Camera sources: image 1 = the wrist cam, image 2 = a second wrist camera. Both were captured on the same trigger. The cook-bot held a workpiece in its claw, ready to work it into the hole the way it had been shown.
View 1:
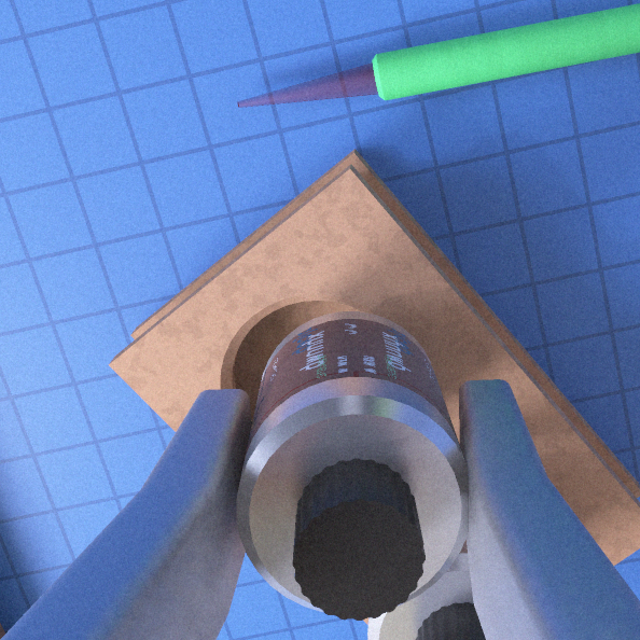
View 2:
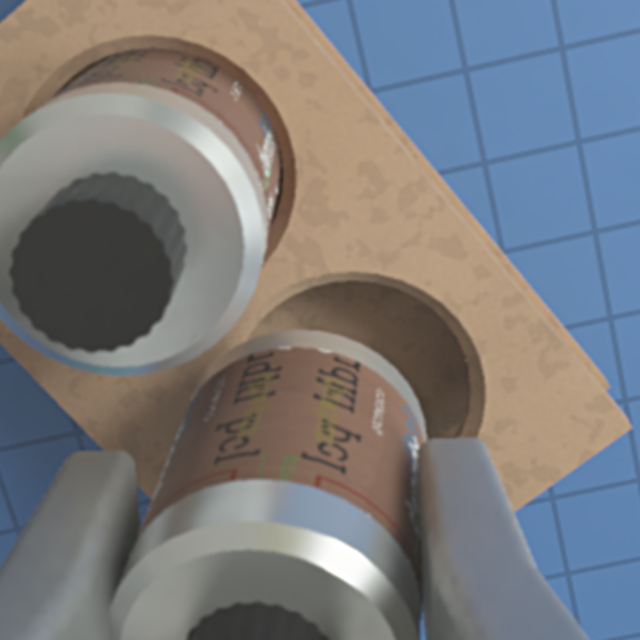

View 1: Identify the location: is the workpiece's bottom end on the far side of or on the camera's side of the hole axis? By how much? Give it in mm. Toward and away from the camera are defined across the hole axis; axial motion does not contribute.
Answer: camera's side, 3 mm

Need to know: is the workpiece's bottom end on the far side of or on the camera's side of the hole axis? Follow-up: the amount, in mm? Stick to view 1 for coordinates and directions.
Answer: camera's side, 3 mm

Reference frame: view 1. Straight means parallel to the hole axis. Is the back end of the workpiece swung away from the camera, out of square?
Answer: No

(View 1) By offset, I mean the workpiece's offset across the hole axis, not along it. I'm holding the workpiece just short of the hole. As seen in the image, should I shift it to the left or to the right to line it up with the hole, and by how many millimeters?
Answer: To the left, 6 mm

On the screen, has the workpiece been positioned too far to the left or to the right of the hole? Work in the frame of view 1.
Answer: It has been positioned too far to the right.

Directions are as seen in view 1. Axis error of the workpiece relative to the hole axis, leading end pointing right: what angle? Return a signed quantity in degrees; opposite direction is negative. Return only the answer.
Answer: -4
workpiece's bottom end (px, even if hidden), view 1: [348, 393]
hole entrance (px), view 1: [318, 386]
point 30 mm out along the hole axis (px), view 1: [302, 466]
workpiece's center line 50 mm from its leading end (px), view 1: [357, 522]
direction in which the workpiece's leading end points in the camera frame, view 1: [-0.09, -0.18, 0.98]
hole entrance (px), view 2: [352, 398]
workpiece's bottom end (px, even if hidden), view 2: [307, 430]
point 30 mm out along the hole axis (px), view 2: [354, 497]
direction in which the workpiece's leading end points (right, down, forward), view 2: [0.07, -0.37, 0.92]
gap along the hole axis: 7 mm
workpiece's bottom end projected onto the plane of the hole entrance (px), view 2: [308, 410]
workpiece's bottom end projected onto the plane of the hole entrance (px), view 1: [350, 378]

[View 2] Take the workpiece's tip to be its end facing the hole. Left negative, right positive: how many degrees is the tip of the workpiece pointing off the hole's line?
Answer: 5°
